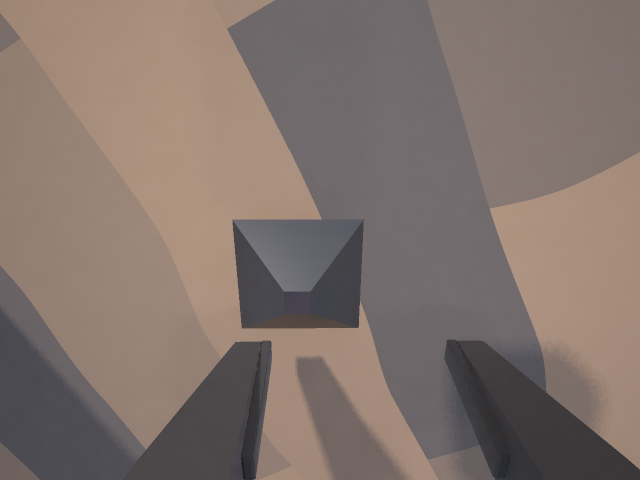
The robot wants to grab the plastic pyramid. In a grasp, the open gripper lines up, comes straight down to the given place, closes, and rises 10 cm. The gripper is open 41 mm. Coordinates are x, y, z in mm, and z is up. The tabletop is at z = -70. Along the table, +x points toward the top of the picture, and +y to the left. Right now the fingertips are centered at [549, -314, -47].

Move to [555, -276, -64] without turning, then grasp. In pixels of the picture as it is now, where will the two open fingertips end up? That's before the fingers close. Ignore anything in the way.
[131, 288] and [286, 288]

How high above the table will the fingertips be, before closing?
6 mm

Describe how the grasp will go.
A finger hits the plastic pyramid on the way in.

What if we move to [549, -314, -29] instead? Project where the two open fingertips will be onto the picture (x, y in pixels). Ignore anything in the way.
[263, 409] and [470, 408]

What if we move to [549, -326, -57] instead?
[320, 324] and [479, 323]

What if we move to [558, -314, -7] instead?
[243, 479] and [527, 477]
